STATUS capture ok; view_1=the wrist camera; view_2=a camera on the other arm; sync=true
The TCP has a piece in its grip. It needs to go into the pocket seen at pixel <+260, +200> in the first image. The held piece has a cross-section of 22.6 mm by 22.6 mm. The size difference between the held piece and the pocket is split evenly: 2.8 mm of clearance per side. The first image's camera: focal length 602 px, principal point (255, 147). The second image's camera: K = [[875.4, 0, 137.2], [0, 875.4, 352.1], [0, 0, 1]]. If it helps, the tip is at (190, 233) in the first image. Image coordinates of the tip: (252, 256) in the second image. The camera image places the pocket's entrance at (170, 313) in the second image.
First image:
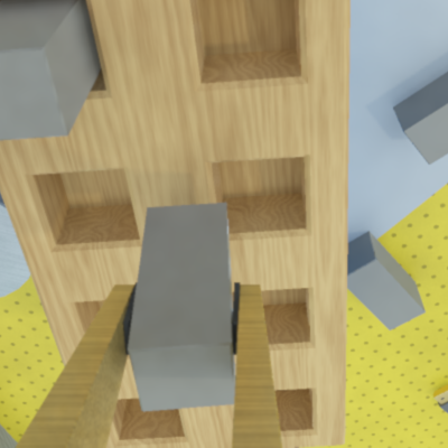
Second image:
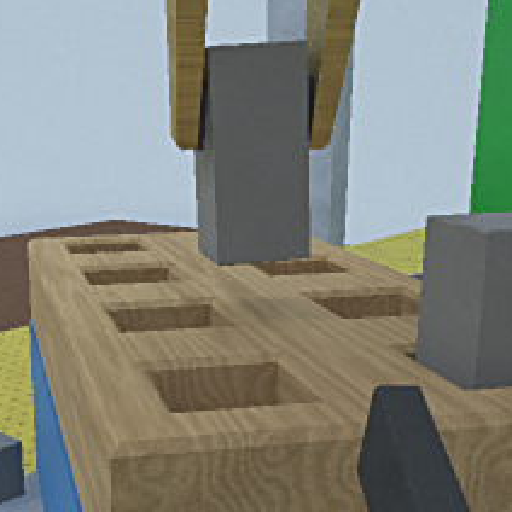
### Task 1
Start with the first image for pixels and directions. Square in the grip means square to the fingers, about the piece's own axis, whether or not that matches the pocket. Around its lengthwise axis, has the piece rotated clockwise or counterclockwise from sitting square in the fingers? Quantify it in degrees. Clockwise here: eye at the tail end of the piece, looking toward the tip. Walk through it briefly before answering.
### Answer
Across its tip, its midline runs from (153, 235) to (226, 231)
Square in the fingers, that would run from (153, 235) to (226, 232)
So it's rolled about 2° counterclockwise
So: Counterclockwise, 2°
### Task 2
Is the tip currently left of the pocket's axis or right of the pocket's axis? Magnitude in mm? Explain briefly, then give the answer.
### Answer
Tip at (190, 233), pocket at (260, 200)
Gap along the axis ≈ 13.4 mm
Pushed straight in, it lands at (193, 205)
Its miss has a component of 66.7 px left
Scale that way ≈ 3.19 px/mm
Offset = 66.7 / 3.19 = 20.9 mm
So: Left, 20.9 mm
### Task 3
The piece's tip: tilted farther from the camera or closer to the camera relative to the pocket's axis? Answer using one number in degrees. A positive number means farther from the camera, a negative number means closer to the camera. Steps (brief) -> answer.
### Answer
If it were straight, the piece would be seen about 40° from end-on
It's seen about 42° from end-on
Its tail end leans 42 - 40 = 2° farther from the camera, so its tip points closer to the camera
So: -2
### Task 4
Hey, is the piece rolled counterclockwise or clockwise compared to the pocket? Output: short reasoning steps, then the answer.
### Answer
Across its tip, its midline runs from (153, 235) to (226, 231)
Matched to the pocket, that would run from (154, 237) to (226, 230)
So it's rolled about 2° clockwise
So: Clockwise
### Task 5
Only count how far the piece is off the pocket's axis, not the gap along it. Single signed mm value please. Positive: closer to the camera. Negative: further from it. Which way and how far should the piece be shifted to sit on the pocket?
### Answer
3.3
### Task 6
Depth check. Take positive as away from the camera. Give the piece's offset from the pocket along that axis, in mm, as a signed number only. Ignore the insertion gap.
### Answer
+3.3
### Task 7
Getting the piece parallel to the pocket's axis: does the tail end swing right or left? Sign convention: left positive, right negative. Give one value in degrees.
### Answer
3
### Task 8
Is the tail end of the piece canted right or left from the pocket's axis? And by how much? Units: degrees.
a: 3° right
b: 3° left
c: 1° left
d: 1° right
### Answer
a
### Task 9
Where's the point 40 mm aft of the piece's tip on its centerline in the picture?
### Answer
(186, 345)
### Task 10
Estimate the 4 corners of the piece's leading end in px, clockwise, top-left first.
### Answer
(149, 207), (224, 202), (228, 257), (158, 262)
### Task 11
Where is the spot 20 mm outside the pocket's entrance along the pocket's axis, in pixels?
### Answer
(262, 242)
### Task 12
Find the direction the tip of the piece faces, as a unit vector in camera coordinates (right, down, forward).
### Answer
[-0.06, -0.55, 0.83]
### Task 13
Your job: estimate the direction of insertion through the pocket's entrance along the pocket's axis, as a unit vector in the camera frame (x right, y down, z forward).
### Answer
[-0.01, -0.53, 0.85]
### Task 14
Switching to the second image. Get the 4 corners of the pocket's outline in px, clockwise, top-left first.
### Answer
(106, 304), (210, 298), (241, 323), (123, 330)
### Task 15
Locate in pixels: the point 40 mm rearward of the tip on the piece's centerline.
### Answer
(246, 89)
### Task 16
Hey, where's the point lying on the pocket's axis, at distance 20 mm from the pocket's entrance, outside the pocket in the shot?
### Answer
(169, 233)
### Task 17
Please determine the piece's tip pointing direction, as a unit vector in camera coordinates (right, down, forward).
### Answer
[0.07, 0.96, 0.26]
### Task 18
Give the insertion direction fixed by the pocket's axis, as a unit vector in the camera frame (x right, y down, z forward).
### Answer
[0.02, 0.96, 0.28]
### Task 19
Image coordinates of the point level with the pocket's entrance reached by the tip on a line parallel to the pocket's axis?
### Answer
(251, 308)
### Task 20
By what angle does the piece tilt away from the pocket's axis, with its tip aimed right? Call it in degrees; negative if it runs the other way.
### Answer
3
